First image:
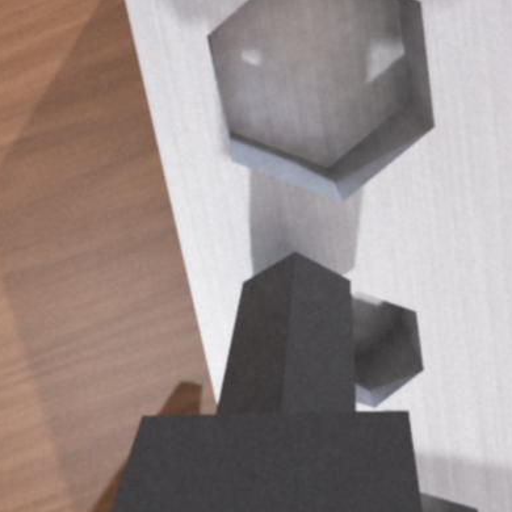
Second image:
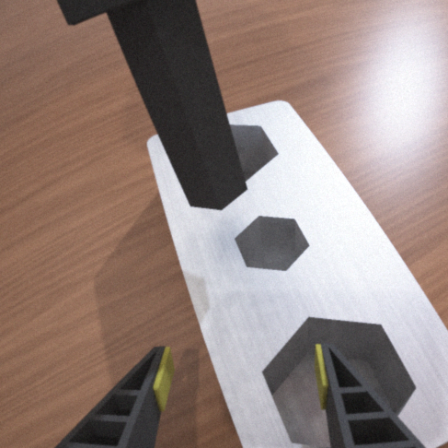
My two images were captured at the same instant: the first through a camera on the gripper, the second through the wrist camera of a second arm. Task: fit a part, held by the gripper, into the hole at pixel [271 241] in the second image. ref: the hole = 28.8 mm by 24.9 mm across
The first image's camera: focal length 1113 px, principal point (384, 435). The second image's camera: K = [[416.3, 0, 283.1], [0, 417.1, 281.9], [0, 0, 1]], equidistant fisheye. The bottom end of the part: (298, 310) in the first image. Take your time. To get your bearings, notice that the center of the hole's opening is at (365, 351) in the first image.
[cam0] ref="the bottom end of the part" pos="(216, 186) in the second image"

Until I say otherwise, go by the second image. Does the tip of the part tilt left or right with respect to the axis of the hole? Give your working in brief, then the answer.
Tip at (216, 186)
50 mm back along its center line: (175, 70)
If it were straight, that would be at (192, 64)
The difference has a component of 17.2 px left
At about 3.51 px/mm, that's 17.2 / 3.51 = 4.9 mm
Its back end leans asin(4.9 / 50) = 6° that way, so its tip points right
Final answer: right
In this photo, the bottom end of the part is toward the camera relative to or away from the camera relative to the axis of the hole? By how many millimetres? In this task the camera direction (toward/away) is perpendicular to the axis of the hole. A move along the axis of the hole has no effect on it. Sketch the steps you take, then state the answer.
The second image: tip at (216, 186), hole at (271, 241)
The first image: tip at (298, 310), hole at (365, 351)
Let g be the gap along the axis, d the offset away from the second image's camera, and s the offset to the right in the second image
s ≈ -17.1 mm
In the second image it looks 22.1 mm out along the axis: 0.62 g + 0.78 d + 0.07 s = 22.1
In the first image it looks -12.1 mm out along the axis: 0.39 g - 0.86 d + 0.33 s = -12.1
Solving: g = 17.9 mm, d = 15.6 mm
Final answer: away, 15.6 mm
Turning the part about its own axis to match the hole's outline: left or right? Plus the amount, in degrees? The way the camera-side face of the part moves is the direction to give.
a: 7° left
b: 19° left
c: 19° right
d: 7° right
d
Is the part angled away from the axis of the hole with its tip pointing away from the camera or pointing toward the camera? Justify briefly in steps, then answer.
If it were straight, the part would be seen about 47° from end-on
It's seen about 46° from end-on
Its back end leans 47 - 46 = 1° toward the camera, so its tip points away from the camera
Final answer: away
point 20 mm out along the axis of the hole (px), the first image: (378, 387)
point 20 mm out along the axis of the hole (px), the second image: (268, 205)
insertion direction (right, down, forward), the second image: [0.03, 0.54, 0.84]
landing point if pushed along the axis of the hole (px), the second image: (223, 218)
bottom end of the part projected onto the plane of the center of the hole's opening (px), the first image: (292, 282)
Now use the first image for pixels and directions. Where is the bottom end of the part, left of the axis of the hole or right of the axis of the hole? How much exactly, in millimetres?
left, 11.5 mm
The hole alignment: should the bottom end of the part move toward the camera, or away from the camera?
away
